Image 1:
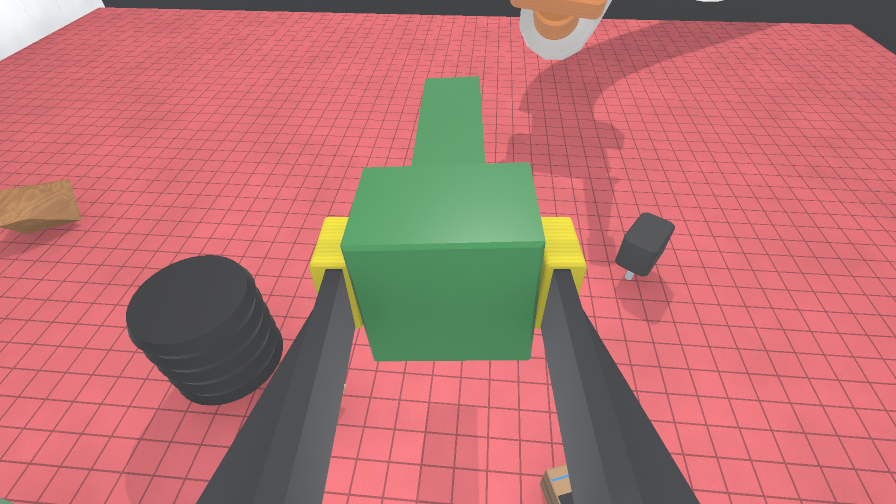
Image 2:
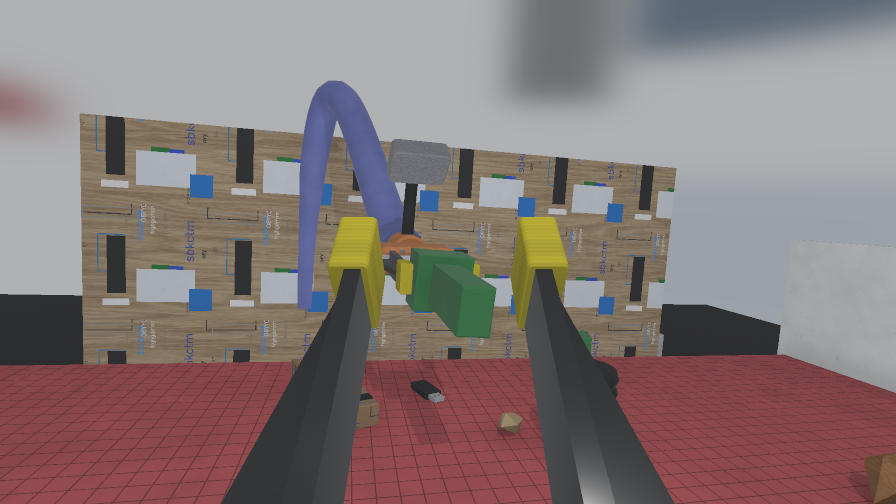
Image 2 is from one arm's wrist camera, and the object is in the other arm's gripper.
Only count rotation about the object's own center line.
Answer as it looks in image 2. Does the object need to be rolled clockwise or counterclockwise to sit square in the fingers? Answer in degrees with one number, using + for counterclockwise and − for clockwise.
3
